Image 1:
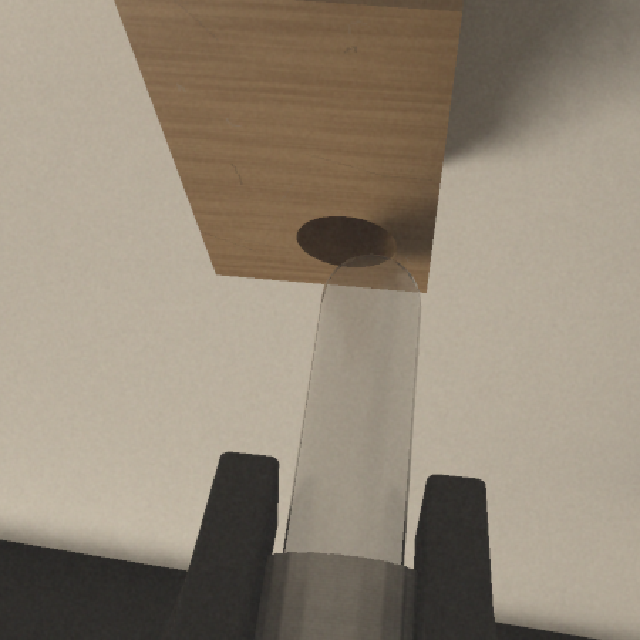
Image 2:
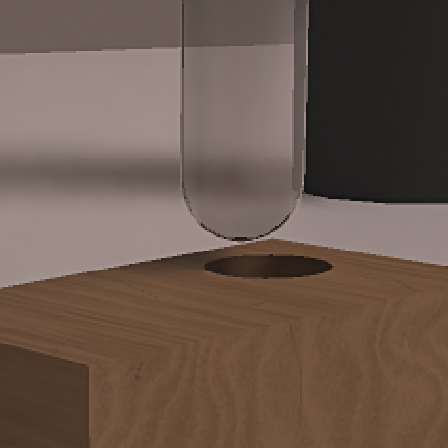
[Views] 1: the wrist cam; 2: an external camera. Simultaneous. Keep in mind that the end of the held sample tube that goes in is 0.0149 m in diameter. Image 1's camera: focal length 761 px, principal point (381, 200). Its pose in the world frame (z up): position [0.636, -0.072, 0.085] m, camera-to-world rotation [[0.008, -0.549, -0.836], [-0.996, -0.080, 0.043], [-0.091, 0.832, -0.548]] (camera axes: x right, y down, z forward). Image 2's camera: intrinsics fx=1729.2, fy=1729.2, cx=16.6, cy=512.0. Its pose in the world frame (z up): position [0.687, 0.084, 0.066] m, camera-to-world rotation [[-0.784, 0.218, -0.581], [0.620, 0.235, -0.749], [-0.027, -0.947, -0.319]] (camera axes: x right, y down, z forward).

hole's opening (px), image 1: (346, 243)
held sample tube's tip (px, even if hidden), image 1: (375, 261)
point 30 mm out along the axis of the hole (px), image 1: (320, 438)
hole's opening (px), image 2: (268, 266)
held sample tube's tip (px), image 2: (241, 239)
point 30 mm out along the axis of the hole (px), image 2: (273, 9)
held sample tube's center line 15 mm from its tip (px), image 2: (243, 115)
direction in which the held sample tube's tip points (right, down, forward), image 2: [0.03, 0.95, 0.32]
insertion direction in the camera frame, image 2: [0.03, 0.95, 0.32]
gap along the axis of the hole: 3 mm
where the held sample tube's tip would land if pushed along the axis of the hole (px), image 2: (240, 261)
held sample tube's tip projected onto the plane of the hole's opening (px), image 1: (377, 246)

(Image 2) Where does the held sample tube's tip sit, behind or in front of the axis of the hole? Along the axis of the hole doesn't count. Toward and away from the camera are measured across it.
behind

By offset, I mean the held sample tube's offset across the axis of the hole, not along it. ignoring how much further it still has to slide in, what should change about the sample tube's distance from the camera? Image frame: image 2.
make it closer
